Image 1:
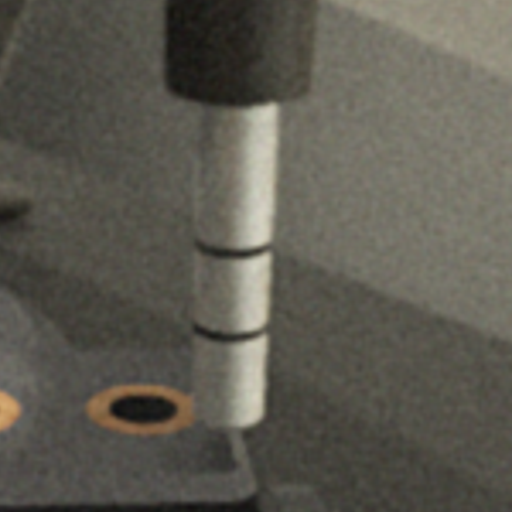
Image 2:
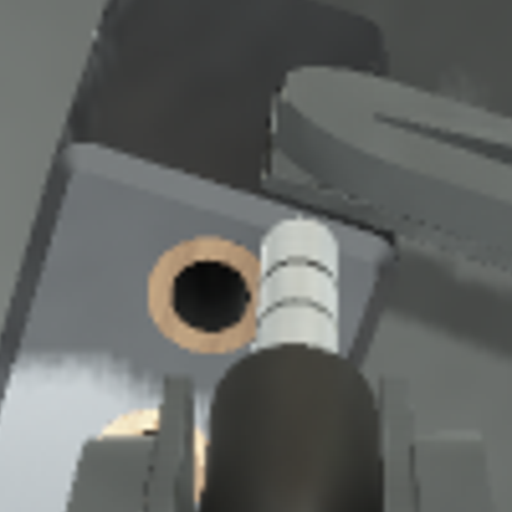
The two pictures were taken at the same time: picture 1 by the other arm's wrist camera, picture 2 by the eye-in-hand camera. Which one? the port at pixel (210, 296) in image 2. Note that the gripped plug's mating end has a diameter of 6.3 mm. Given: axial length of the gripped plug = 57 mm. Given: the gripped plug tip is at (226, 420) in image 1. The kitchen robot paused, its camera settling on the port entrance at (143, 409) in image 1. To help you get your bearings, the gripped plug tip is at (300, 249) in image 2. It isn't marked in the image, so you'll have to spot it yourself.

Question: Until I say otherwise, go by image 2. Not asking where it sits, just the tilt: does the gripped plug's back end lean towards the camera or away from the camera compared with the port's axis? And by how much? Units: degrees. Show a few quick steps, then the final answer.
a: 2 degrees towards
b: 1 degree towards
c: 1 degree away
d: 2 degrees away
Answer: If it were straight, the gripped plug would be seen about 22° from end-on
It's seen about 23° from end-on
Its back end leans 23 - 22 = 1° away from the camera, so its leading end points towards the camera
Answer: c

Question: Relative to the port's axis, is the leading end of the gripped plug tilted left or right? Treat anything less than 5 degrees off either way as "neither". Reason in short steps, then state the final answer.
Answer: Leading end at (300, 249)
30 mm back along its center line: (294, 419)
If it were straight, that would be at (293, 409)
The difference has a component of 1.8 px right
At about 14.19 px/mm, that's 1.8 / 14.19 = 0.1 mm
Its back end leans asin(0.1 / 30) = 0° that way
Answer: neither

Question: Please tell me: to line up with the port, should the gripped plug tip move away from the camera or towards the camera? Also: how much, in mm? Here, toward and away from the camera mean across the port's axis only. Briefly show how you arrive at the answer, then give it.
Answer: Image 2: leading end at (300, 249), port at (210, 296)
Image 1: leading end at (226, 420), port at (143, 409)
Let g be the gap along the axis, d the offset away from image 2's camera, and s the offset to the right in image 2
s ≈ 7.1 mm
In image 2 it looks -4.8 mm out along the axis: 0.4 g + 0.92 d - 0.04 s = -4.8
In image 1 it looks -0.8 mm out along the axis: 0.9 g - 0.14 d - 0.42 s = -0.8
Solving: g = 1.6 mm, d = -5.6 mm
Answer: away, 5.6 mm

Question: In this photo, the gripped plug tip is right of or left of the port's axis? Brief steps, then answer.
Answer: Leading end at (300, 249), port at (210, 296)
Gap along the axis ≈ 1.6 mm
Pushed straight in, it lands at (300, 242)
Its miss has a component of 85.0 px right
Scale that way ≈ 12.0 px/mm
Offset = 85.0 / 12.0 = 7.1 mm
Answer: right
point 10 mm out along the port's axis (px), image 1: (146, 309)
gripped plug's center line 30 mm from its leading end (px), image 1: (238, 86)
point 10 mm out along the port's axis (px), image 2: (203, 345)
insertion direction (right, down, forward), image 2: [-0.05, -0.46, 0.89]
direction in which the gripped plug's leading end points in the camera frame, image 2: [-0.05, -0.48, 0.87]
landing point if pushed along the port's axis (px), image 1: (225, 435)

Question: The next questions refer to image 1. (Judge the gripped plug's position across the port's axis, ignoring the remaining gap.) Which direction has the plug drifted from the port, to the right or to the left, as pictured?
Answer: It has drifted to the right.

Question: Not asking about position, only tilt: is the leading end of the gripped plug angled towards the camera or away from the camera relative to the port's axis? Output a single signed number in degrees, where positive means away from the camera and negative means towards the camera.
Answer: 1

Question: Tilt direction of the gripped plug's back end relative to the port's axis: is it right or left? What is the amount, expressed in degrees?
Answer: left, 1 degree

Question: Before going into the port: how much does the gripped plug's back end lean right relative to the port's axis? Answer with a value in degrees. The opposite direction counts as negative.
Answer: -1
